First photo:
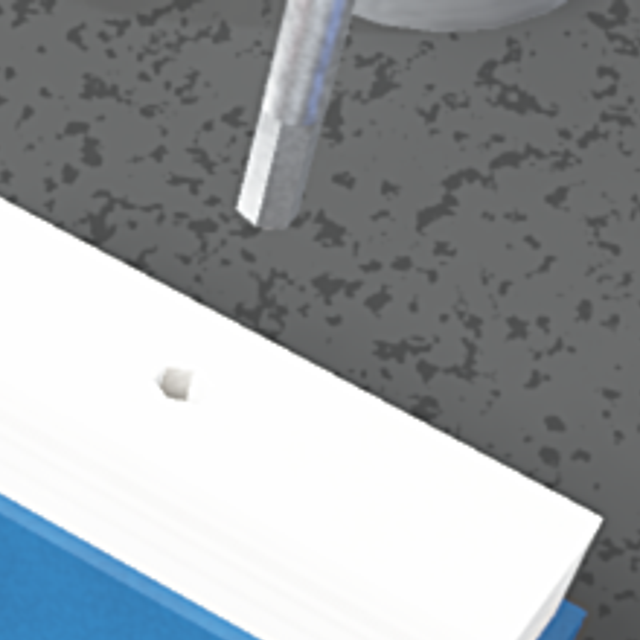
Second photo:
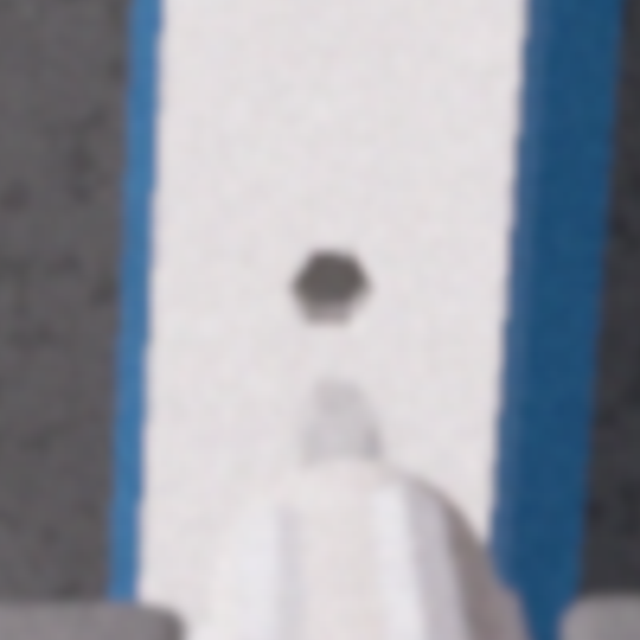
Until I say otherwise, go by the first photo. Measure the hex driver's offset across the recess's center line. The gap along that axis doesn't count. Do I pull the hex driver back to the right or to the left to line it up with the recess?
left

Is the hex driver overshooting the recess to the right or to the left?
right

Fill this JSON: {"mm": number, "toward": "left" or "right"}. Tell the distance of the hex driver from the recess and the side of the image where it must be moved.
{"mm": 3, "toward": "left"}

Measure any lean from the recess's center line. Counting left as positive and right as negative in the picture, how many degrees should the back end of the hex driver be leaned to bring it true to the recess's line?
-3°

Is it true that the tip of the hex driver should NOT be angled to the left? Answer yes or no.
no

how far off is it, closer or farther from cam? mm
closer, 1 mm

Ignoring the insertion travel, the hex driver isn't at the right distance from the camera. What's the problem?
It's too close to the camera.
